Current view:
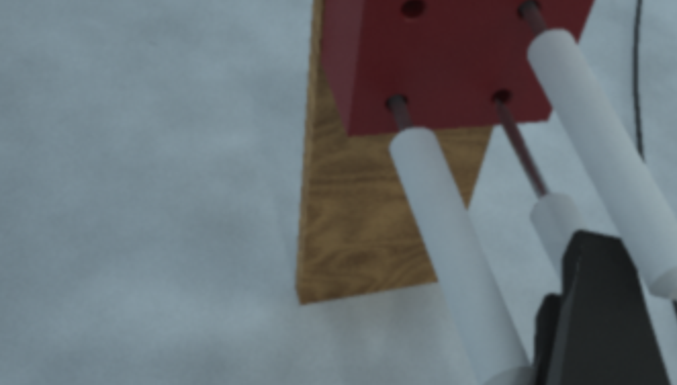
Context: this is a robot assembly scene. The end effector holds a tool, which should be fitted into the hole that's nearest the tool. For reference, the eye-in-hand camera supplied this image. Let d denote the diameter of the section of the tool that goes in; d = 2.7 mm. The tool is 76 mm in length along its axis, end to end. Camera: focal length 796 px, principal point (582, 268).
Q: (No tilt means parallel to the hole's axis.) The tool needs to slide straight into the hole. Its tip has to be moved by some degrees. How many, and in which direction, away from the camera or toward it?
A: 2 degrees, toward the camera.

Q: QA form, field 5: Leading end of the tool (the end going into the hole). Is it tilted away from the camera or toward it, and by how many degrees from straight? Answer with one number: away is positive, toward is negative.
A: 2°

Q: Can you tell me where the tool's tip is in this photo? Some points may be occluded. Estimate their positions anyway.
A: (496, 99)

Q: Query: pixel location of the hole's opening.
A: (501, 97)

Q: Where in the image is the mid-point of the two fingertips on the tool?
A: (582, 281)

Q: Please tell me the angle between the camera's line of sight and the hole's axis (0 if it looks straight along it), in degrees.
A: 50

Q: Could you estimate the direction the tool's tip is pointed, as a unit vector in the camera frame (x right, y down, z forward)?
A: [-0.40, -0.78, 0.48]

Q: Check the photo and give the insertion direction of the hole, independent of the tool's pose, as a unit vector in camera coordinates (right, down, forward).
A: [-0.39, -0.80, 0.45]

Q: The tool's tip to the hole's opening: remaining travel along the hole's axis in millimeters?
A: 0.2 mm

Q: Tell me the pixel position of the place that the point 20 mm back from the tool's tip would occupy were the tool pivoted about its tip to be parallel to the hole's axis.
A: (534, 179)

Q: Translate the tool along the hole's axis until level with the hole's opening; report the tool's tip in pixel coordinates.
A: (495, 98)
